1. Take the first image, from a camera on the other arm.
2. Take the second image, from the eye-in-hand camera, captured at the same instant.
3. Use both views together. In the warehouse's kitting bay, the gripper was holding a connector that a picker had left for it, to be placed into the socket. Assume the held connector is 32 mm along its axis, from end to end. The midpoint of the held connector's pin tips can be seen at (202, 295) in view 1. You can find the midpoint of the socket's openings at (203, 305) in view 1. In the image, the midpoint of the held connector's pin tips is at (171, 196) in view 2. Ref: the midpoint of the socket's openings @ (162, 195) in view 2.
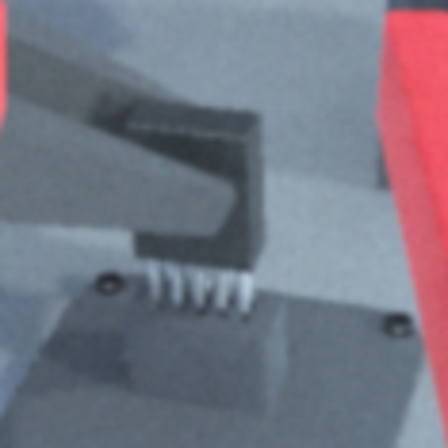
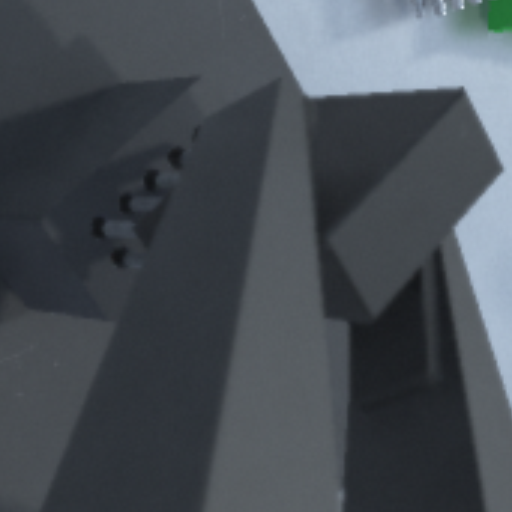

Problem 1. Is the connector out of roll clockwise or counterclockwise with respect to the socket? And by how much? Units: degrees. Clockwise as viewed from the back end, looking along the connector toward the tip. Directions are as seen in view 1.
0°
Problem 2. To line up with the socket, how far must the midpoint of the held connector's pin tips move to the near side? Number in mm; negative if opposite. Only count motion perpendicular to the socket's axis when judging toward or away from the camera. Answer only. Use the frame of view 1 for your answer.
0
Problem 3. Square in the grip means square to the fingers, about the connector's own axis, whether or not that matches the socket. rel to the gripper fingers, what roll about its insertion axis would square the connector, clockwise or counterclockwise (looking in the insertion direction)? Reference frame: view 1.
counterclockwise
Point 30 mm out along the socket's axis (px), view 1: (195, 139)
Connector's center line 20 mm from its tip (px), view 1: (196, 186)
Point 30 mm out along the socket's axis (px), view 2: (389, 200)
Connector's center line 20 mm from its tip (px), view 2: (315, 199)
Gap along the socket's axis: 2 mm
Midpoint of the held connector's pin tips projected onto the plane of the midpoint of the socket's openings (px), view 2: (160, 196)
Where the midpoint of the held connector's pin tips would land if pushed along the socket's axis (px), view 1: (202, 304)
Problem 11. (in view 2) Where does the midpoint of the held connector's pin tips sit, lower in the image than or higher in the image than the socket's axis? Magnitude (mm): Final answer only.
0 mm
